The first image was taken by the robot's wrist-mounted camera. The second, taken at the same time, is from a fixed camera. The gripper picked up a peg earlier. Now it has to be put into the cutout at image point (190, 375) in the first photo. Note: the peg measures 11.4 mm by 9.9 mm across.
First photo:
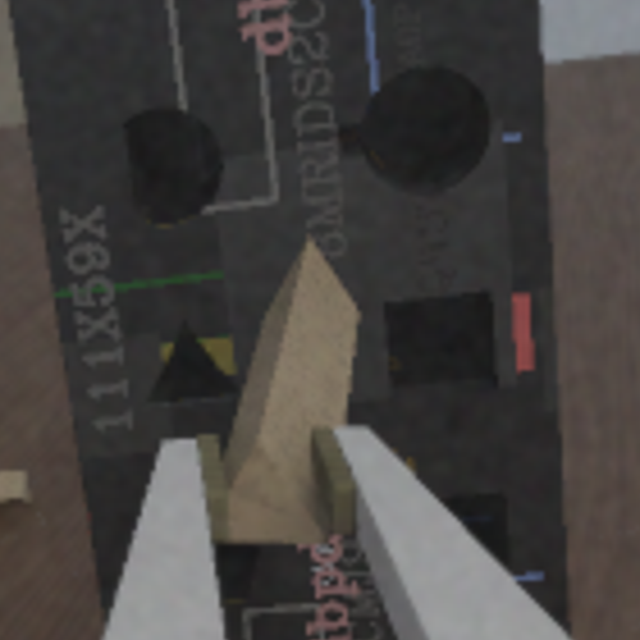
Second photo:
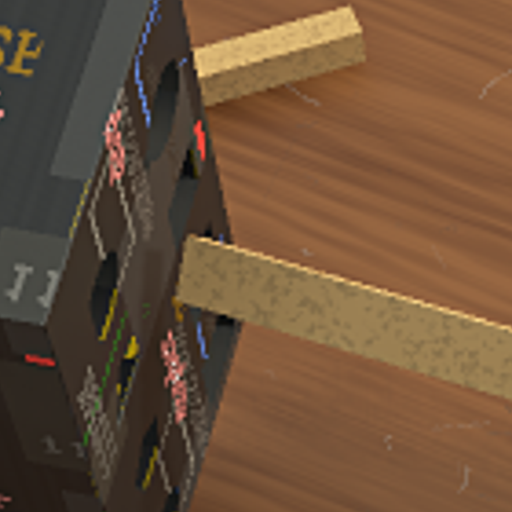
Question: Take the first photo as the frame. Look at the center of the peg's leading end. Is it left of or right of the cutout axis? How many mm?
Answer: right, 15 mm

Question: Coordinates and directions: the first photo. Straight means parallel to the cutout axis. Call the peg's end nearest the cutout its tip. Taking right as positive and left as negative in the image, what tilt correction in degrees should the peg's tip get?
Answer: -5°

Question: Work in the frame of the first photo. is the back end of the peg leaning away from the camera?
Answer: yes

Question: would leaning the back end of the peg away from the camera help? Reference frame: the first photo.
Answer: no

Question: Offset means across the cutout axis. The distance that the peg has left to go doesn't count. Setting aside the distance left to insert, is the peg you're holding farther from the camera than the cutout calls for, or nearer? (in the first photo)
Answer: Nearer
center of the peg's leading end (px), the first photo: (311, 287)
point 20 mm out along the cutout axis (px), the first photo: (182, 423)
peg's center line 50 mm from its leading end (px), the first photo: (276, 441)
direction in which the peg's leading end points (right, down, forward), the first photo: [0.23, -0.41, 0.88]
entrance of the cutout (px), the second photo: (126, 381)
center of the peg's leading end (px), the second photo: (188, 257)
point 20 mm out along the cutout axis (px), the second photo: (254, 405)
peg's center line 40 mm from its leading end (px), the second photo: (440, 332)
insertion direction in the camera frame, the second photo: [-0.98, -0.16, 0.10]
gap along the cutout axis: 6 mm
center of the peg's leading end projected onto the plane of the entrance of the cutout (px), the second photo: (148, 250)
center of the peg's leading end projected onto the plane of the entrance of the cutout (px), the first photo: (310, 275)
